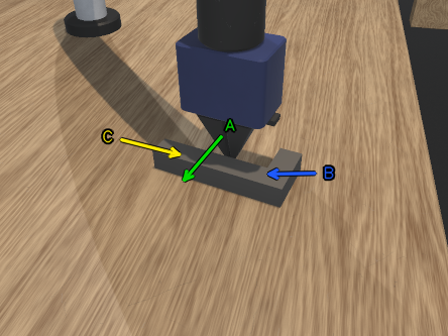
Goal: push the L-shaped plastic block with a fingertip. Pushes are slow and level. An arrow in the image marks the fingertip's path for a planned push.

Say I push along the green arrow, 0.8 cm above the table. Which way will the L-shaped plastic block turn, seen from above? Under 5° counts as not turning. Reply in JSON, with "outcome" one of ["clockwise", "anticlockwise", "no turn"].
{"outcome": "anticlockwise"}
